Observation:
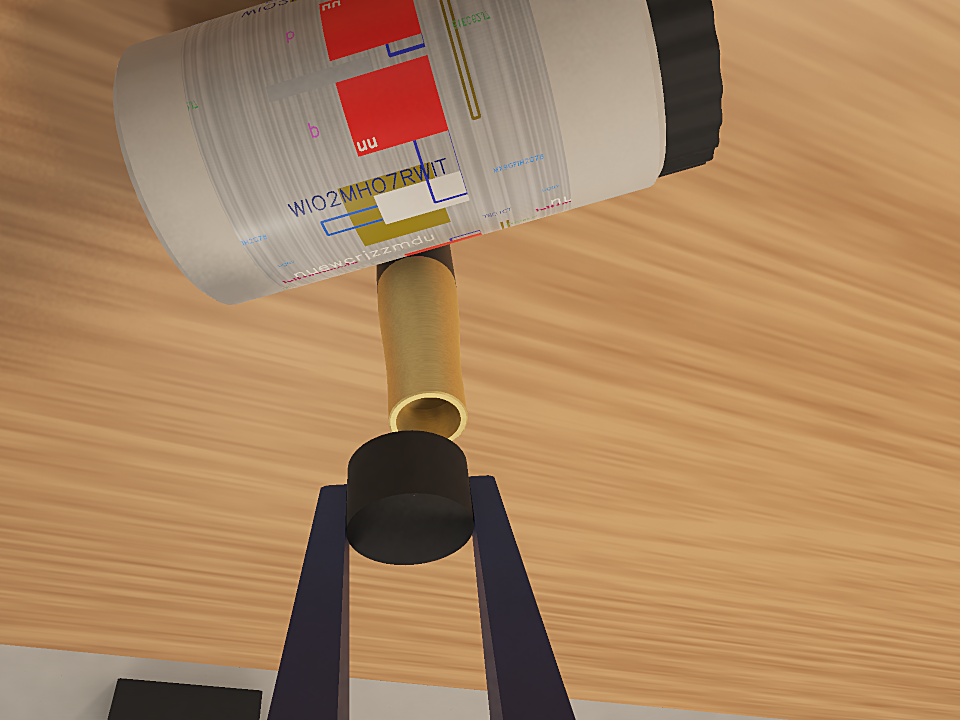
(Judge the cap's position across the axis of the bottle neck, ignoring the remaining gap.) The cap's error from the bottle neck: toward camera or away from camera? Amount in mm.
Toward camera, 11.1 mm.

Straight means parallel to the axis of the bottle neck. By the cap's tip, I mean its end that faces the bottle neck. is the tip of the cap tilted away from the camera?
no

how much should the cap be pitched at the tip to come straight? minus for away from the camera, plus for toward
-5°

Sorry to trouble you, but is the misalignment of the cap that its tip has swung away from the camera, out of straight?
No

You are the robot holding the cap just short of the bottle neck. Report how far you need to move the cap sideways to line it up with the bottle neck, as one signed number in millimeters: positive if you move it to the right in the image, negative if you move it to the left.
+4.9 mm

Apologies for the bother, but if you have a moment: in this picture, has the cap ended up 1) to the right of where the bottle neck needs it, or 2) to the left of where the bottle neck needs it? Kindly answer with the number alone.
2

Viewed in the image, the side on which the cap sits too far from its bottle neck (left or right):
Left
